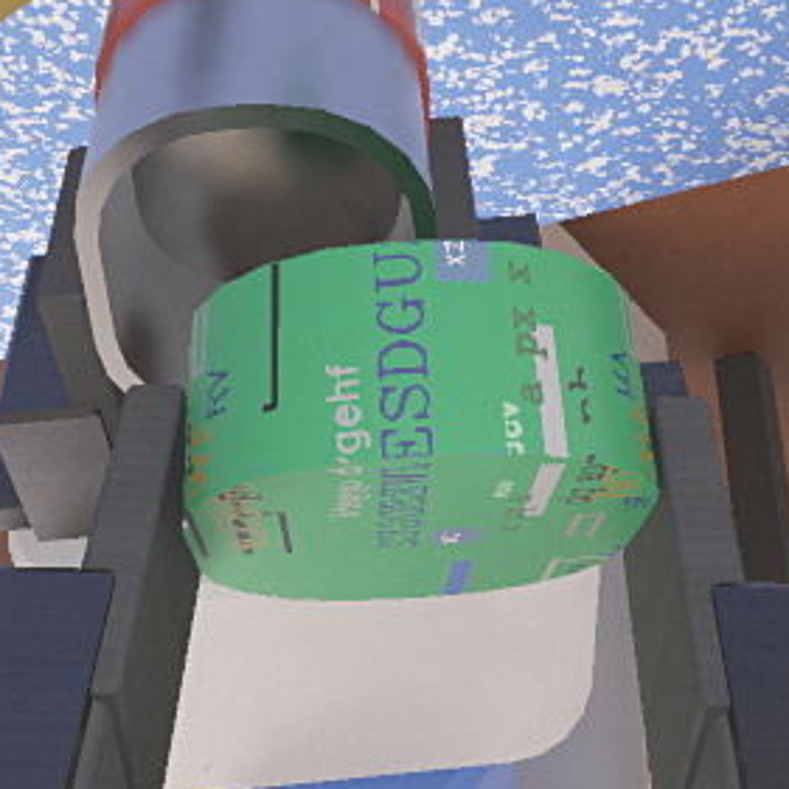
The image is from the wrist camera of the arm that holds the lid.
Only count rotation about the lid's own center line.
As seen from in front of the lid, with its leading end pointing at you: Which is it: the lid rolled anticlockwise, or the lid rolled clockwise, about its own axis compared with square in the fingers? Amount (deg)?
1.8° anticlockwise
